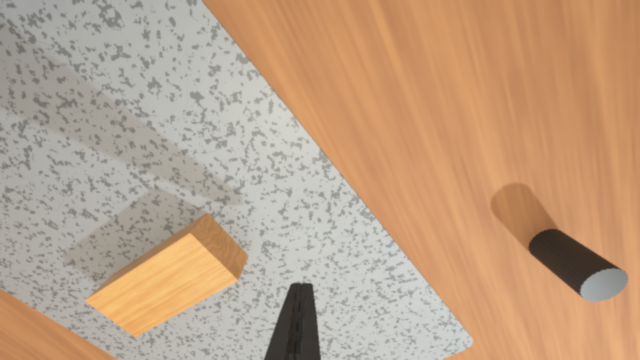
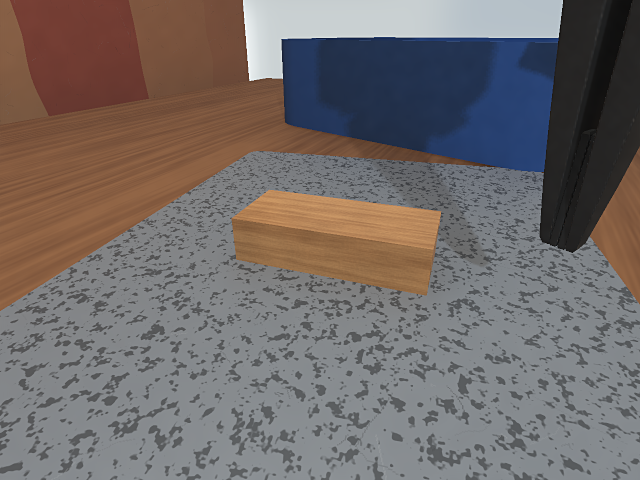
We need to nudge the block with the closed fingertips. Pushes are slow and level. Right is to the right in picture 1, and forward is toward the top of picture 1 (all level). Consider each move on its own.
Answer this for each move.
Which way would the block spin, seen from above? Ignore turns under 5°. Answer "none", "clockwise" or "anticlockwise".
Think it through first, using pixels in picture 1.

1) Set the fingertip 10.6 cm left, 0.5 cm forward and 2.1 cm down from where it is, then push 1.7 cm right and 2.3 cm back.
Center of mass: [170, 277]
Path: [106, 246] to [150, 280]
Looking along the push, its line passes 0.8 cm right of the center of mass.
Pushing on the right turns it counterclockwise.
Answer: anticlockwise

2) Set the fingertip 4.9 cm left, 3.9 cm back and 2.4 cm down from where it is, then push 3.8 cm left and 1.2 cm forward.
Center of mass: [170, 277]
Path: [226, 303] to [160, 287]
Looking along the push, its line passes 1.1 cm left of the center of mass.
Pushing on the left turns it clockwise.
Answer: clockwise

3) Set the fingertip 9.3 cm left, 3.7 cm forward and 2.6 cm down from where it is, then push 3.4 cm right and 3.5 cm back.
Center of mass: [170, 277]
Path: [118, 189] to [198, 246]
Looking along the push, its line passes 2.8 cm left of the center of mass.
Pushing on the left turns it clockwise.
Answer: clockwise
